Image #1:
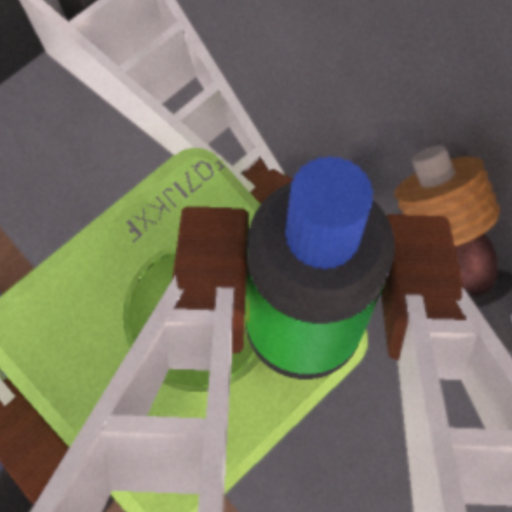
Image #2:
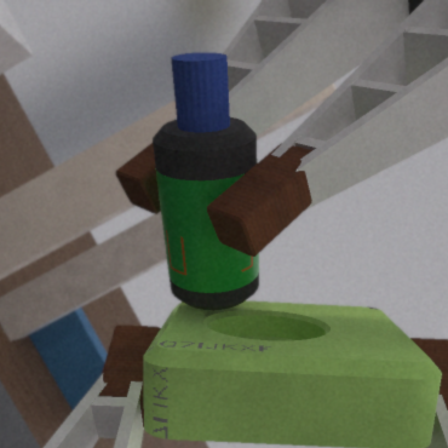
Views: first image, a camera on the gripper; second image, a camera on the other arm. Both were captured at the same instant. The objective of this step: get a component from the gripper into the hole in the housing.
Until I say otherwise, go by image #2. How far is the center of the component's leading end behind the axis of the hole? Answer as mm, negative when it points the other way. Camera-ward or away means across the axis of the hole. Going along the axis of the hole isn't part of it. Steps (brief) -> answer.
Leading end at (215, 292), hole at (267, 323)
Gap along the axis ≈ 3.7 mm
Pushed straight in, it lands at (215, 307)
Its miss has a component of 13.6 px away from the viewer
Scale that way ≈ 0.99 px/mm
Offset = 13.6 / 0.99 = 13.7 mm
Answer: 13.7

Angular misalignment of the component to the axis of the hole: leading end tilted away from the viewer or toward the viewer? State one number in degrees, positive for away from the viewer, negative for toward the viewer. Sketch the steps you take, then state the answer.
If it were straight, the component would be seen about 79° from end-on
It's seen about 61° from end-on
Its tail end leans 79 - 61 = 18° toward the viewer, so its leading end points away from the viewer
Answer: 18

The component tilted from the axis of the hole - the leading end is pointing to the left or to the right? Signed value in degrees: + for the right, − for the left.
4

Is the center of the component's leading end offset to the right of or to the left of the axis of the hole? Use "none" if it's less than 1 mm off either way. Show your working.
Leading end at (215, 292), hole at (267, 323)
Gap along the axis ≈ 3.7 mm
Pushed straight in, it lands at (215, 307)
Its miss has a component of 52.5 px to the left
Scale that way ≈ 4.46 px/mm
Offset = 52.5 / 4.46 = 11.8 mm
Answer: Left
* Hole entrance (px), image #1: (199, 315)
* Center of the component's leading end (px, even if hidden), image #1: (303, 326)
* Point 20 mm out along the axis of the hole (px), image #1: (215, 305)
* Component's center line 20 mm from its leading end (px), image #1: (312, 282)
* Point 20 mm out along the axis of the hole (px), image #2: (272, 227)
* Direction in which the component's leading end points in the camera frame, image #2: [0.02, 0.81, 0.59]
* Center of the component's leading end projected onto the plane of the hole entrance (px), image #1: (298, 327)

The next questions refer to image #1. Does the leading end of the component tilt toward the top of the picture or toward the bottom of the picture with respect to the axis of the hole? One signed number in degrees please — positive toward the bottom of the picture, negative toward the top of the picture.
17

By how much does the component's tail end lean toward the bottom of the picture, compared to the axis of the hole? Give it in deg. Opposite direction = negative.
-17
